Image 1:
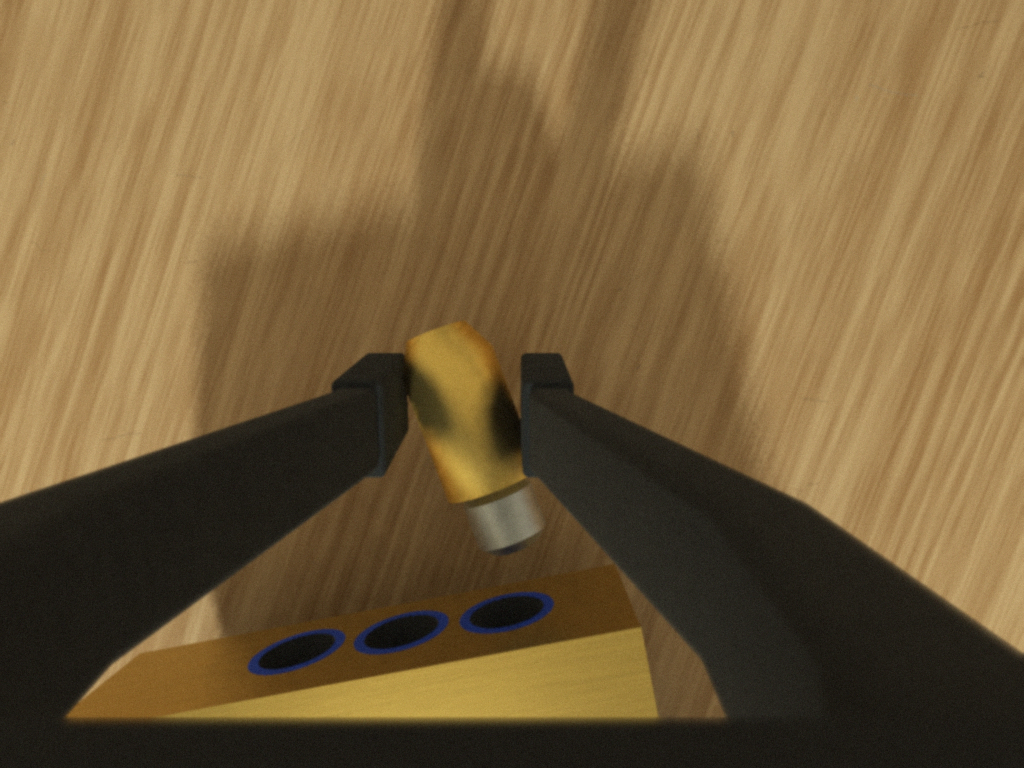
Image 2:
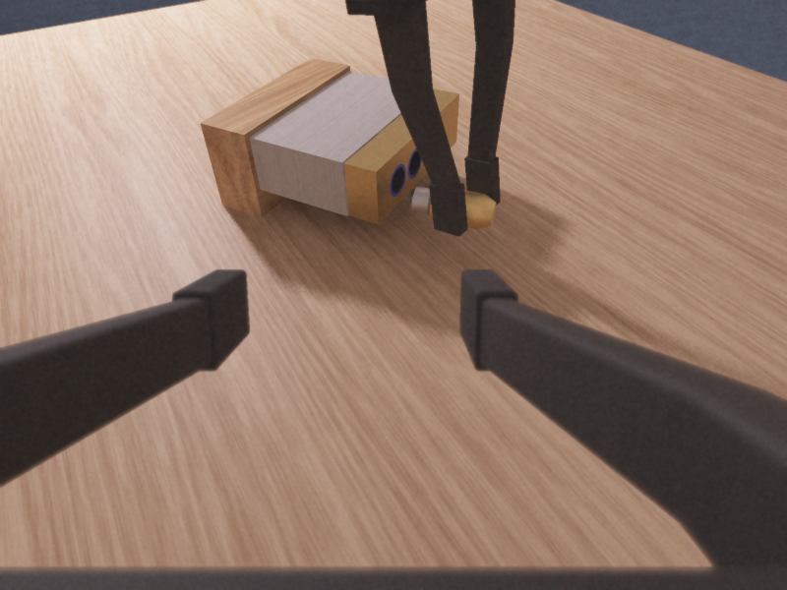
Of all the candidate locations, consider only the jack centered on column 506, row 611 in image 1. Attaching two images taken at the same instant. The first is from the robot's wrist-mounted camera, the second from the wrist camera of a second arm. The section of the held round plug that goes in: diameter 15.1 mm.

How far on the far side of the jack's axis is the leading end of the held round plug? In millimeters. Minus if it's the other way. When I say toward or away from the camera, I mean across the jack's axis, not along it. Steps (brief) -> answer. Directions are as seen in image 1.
Image 1: tip at (516, 545), jack at (506, 611)
Image 2: tip at (411, 198), jack at (398, 180)
Let g be the gap along the axis, d the offset away from image 1's camera, and s the offset to the right in image 1
s ≈ 4.7 mm
In image 1 it looks 12.7 mm out along the axis: 0.93 g + 0.36 d - 0.01 s = 12.7
In image 2 it looks 8.0 mm across the axis (down is positive): 0.77 d + 0.64 s = 8.0
Solving: g = 11.2 mm, d = 6.5 mm
Answer: +6.5
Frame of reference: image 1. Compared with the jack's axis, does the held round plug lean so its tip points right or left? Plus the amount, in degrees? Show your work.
Tip at (516, 545)
30 mm back along its center line: (466, 413)
If it were straight, that would be at (488, 407)
The difference has a component of 22.7 px left
At about 4.73 px/mm, that's 22.7 / 4.73 = 4.8 mm
Its rear end leans asin(4.8 / 30) = 9° that way, so its tip points right
Answer: Right, 9°
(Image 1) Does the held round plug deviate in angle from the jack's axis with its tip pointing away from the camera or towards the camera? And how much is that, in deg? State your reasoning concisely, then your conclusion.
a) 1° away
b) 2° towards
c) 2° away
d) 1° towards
If it were straight, the held round plug would be seen about 74° from end-on
It's seen about 76° from end-on
Its rear end leans 76 - 74 = 2° away from the camera, so its tip points towards the camera
Answer: b
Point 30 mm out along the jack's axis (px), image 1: (477, 468)
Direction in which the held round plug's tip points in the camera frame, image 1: [0.35, 0.94, 0.03]
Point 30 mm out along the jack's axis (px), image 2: (444, 192)
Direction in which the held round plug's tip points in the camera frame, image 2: [-0.94, -0.23, 0.24]
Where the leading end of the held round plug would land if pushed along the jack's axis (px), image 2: (395, 193)
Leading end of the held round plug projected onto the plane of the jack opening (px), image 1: (526, 595)
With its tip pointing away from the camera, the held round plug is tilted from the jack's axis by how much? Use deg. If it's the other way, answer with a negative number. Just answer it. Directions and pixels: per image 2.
-8
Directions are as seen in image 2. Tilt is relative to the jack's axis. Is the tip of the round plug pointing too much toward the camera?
Yes
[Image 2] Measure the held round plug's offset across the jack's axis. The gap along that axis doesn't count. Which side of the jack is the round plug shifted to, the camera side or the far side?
The far side, 0.6 mm.
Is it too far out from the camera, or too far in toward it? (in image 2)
Too far out from the camera, 0.6 mm.
